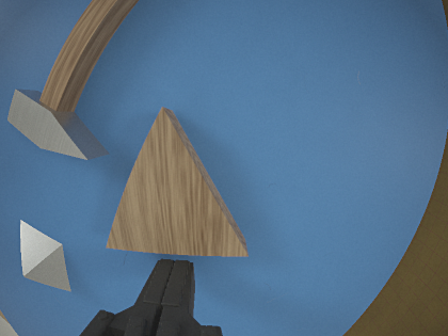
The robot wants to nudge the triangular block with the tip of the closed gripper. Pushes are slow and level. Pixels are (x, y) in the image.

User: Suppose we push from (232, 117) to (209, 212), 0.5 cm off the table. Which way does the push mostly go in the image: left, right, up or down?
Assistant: down

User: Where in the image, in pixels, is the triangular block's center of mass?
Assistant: (170, 205)

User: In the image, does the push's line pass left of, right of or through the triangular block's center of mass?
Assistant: Right of it

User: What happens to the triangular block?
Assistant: It slides, and turns clockwise by about 25° (seen from above).
